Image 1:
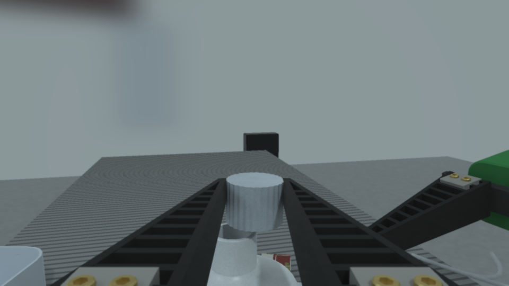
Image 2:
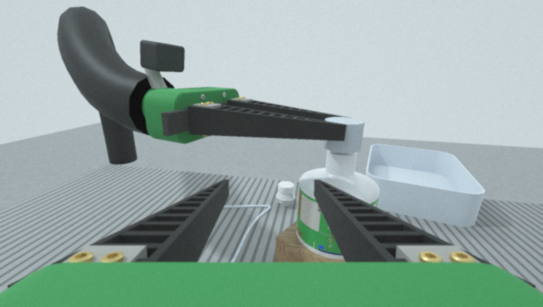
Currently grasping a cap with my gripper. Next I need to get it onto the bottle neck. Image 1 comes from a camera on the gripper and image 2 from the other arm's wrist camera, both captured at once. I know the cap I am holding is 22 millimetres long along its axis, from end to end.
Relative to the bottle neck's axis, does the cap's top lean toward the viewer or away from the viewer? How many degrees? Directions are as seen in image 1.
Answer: 0°

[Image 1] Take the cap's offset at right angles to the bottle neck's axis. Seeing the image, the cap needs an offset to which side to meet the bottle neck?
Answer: The left

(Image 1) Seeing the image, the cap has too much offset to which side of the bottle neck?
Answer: The right

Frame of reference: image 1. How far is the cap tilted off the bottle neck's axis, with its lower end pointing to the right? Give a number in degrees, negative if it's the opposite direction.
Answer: -1

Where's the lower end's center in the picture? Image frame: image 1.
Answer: (254, 220)

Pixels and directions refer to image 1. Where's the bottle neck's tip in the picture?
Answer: (233, 231)

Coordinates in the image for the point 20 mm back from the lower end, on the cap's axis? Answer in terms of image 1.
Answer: (255, 183)

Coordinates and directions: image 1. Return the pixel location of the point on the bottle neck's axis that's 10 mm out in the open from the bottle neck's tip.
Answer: (233, 213)

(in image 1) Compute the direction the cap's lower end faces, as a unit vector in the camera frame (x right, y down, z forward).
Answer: [-0.02, 0.99, 0.15]

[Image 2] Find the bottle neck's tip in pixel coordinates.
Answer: (342, 150)

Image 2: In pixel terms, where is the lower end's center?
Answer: (341, 147)

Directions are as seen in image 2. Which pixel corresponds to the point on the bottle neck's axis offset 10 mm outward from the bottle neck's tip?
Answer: (343, 139)

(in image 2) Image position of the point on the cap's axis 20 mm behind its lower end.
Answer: (344, 123)

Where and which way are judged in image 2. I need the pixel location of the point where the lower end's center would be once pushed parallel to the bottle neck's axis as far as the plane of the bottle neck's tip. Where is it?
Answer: (340, 154)

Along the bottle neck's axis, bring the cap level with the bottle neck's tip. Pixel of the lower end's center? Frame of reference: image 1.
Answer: (254, 230)

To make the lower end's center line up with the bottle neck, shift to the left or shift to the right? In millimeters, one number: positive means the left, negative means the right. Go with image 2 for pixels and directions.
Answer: -0.8
